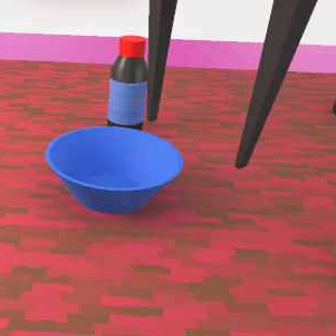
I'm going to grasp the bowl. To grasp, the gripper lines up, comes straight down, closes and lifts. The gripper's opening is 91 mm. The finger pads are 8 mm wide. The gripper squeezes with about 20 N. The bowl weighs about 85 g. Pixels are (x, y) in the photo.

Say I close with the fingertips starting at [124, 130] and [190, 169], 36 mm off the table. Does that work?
No.
